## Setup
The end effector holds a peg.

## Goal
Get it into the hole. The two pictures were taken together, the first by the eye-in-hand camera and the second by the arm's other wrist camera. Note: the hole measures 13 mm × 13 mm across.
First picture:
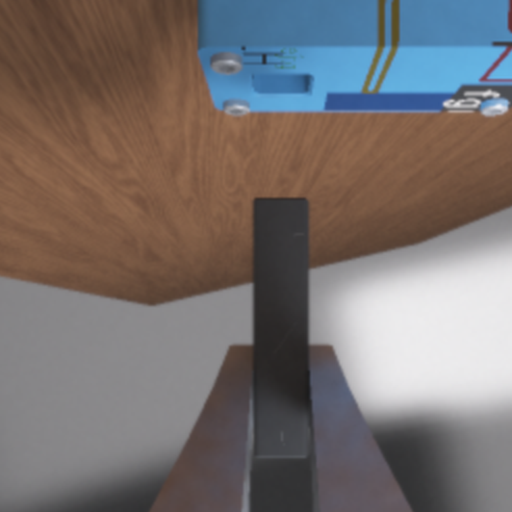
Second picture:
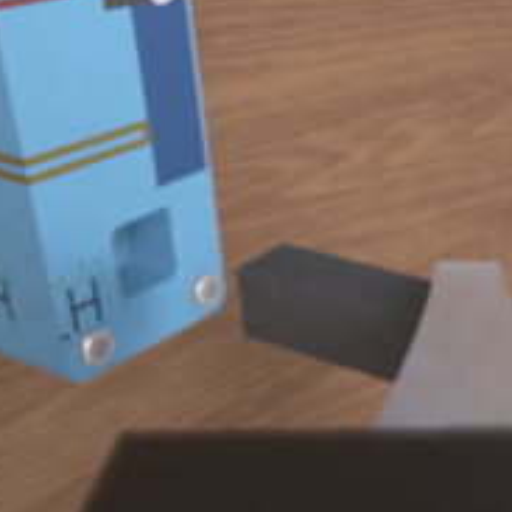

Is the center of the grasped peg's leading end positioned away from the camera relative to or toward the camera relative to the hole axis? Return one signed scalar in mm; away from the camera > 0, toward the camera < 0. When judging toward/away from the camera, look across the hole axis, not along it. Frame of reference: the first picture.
0
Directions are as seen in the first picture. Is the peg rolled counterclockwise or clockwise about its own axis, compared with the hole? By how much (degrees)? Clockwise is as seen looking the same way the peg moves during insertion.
0°
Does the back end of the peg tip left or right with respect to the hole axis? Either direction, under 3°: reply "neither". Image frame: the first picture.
neither
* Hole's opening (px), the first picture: (281, 86)
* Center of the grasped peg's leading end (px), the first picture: (280, 202)
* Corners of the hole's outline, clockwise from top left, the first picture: (251, 74), (311, 74), (308, 96), (254, 96)
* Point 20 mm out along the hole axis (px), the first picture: (281, 175)
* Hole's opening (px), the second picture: (148, 254)
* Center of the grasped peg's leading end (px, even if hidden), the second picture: (263, 288)
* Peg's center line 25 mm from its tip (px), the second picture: (390, 325)
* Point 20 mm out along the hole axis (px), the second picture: (235, 279)
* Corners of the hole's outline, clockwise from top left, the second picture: (113, 231), (171, 207), (181, 275), (125, 302)
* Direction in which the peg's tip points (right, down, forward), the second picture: [-0.86, -0.24, 0.45]
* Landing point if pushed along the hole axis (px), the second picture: (148, 255)
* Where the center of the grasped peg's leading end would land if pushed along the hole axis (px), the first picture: (280, 86)
